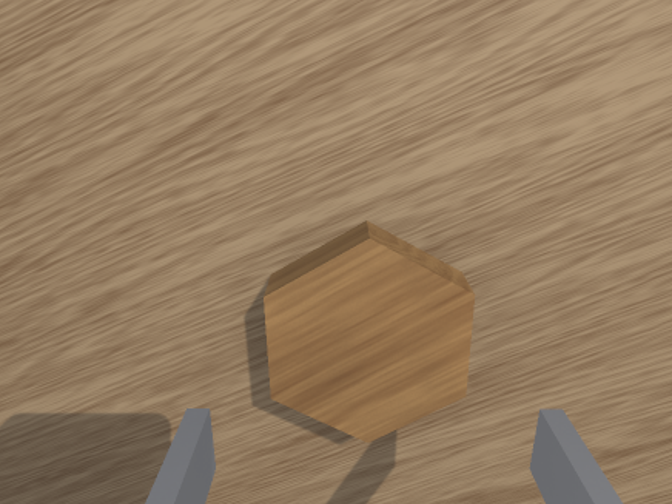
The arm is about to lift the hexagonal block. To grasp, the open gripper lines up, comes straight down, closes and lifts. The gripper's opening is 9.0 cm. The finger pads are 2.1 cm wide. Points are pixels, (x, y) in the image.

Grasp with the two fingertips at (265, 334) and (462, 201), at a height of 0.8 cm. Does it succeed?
No
